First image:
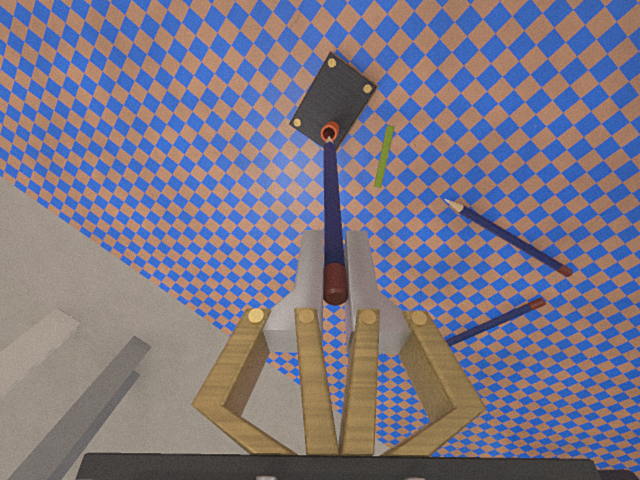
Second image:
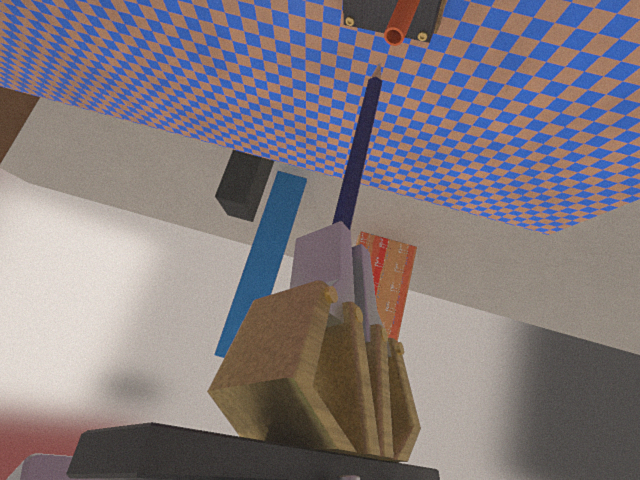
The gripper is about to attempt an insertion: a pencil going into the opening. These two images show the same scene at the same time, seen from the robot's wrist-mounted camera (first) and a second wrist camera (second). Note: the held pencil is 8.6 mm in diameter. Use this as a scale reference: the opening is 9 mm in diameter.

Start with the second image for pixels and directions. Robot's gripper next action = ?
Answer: Tilt the pencil's rear end 6° left and 14° away from the camera, pivoting on its leading end. Shift the pencil 1.4 mm right and 1.3 mm away from the camera. Then push it straight in.
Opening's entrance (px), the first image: (328, 133)
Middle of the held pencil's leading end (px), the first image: (329, 137)
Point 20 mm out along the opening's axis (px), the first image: (326, 136)
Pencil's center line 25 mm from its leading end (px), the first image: (329, 152)
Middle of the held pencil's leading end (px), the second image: (379, 63)
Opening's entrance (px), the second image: (393, 36)
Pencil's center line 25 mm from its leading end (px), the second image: (372, 92)
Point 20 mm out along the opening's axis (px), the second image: (382, 63)
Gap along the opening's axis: 21.8 mm
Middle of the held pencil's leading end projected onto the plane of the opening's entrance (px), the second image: (392, 34)
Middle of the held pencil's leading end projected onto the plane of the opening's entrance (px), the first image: (331, 133)
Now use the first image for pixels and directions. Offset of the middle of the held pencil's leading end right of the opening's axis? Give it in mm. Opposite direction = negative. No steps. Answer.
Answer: +1.9
